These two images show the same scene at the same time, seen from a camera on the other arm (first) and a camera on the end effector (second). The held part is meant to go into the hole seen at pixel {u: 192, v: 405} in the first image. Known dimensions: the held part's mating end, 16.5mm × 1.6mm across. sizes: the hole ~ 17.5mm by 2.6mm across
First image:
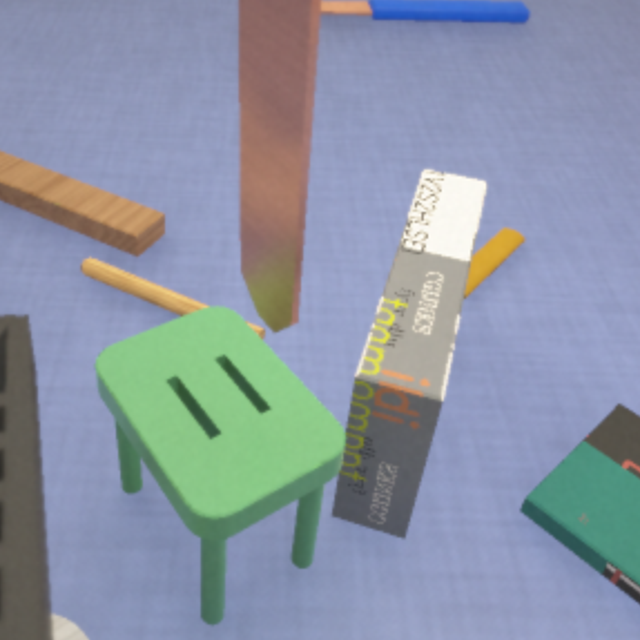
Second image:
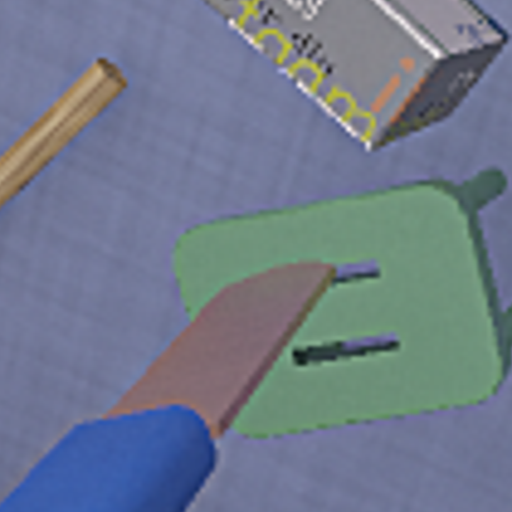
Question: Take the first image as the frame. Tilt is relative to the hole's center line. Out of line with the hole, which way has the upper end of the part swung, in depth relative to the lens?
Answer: Toward the lens

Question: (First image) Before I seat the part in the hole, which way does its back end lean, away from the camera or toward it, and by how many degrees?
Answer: Toward the camera, by 7 degrees.

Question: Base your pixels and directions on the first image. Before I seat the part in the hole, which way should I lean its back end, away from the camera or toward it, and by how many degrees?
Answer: Away from the camera, by 7 degrees.

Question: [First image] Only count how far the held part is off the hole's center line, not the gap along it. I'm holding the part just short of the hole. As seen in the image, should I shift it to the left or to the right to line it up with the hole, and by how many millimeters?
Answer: To the left, 14.0 mm

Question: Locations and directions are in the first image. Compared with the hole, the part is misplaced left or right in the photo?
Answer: Right

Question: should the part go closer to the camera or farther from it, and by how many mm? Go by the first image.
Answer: closer to the camera, 7.6 mm

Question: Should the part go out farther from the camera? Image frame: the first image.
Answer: No

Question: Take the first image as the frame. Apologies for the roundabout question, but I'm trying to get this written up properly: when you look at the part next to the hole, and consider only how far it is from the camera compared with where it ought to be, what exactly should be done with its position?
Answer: Move it closer to the camera

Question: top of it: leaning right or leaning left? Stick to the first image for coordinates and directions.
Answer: left

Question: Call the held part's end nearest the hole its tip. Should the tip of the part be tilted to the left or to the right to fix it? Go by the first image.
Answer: The tip should be tilted to the left.

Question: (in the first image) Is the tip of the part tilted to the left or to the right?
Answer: The tip is tilted to the right.
